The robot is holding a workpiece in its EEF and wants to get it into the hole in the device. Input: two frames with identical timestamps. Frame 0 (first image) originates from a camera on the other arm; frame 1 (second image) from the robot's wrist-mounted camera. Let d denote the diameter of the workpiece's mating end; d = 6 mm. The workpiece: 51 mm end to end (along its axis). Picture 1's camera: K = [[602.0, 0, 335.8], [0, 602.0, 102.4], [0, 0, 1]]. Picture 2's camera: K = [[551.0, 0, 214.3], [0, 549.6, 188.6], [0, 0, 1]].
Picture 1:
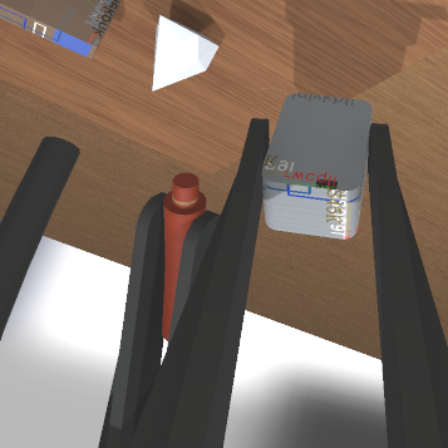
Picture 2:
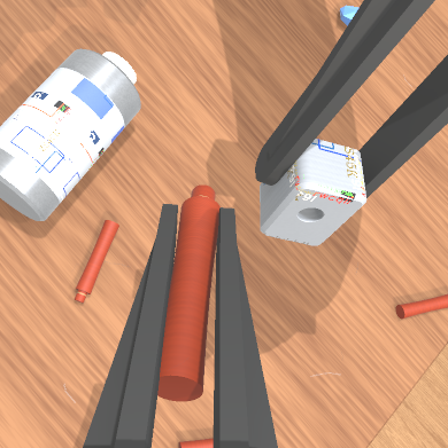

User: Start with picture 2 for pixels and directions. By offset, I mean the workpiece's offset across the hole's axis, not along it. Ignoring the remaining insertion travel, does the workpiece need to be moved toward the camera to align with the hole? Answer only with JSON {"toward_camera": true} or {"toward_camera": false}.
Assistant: {"toward_camera": false}
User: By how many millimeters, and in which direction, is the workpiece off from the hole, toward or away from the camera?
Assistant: 11.5 mm toward the camera
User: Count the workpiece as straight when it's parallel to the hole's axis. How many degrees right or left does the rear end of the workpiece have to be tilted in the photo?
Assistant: 1.6° right.
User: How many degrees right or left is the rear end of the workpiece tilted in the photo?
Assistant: 1.6° left.
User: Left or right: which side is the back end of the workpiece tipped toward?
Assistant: Left
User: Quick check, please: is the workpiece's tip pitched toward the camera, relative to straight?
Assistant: No
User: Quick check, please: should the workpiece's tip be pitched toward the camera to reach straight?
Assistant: Yes
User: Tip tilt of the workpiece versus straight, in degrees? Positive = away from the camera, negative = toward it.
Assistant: +12.0°
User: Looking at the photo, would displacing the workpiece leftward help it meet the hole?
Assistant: No
